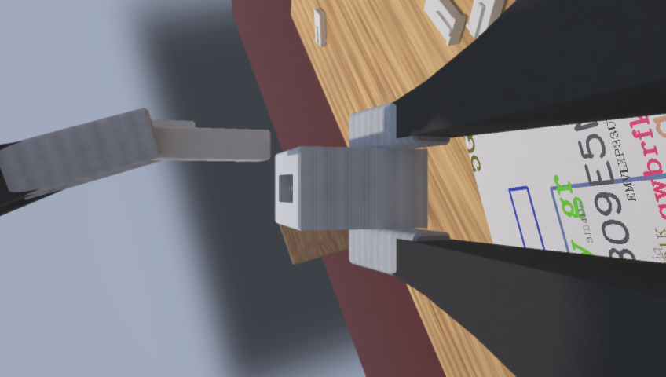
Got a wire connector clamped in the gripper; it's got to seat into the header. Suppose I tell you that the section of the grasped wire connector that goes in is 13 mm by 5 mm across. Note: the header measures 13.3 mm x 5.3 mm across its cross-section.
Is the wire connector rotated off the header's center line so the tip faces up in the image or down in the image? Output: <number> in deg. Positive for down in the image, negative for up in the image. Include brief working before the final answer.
Tip at (264, 146)
10 mm back along its center line: (206, 145)
If it were straight, that would be at (206, 145)
The difference has a component of 0.0 px up in the image
At about 5.81 px/mm, that's 0.0 / 5.81 = 0.0 mm
Its rear end leans asin(0.0 / 10) = 0° that way
=> 0
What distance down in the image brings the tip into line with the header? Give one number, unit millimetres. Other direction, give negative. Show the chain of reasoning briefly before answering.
Tip at (264, 146), header at (285, 188)
Gap along the axis ≈ 4.8 mm
Pushed straight in, it lands at (290, 147)
Its miss has a component of 41.3 px up in the image
Scale that way ≈ 5.43 px/mm
Offset = 41.3 / 5.43 = 7.6 mm
=> 7.6
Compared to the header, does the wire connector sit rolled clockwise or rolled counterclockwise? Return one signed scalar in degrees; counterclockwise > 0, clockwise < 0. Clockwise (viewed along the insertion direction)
-1
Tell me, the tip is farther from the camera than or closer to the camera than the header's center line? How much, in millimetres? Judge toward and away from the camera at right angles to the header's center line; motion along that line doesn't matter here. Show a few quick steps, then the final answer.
Tip at (264, 146), header at (285, 188)
Gap along the axis ≈ 4.8 mm
Pushed straight in, it lands at (290, 147)
Its miss has a component of 4.8 px closer to the camera
Scale that way ≈ 1.11 px/mm
Offset = 4.8 / 1.11 = 4.3 mm
=> 4.3 mm closer
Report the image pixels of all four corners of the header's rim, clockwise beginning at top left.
(278, 175), (293, 173), (293, 203), (278, 201)
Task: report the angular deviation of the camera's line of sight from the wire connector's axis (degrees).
81
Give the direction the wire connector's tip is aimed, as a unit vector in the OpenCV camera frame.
[0.96, 0.00, 0.28]
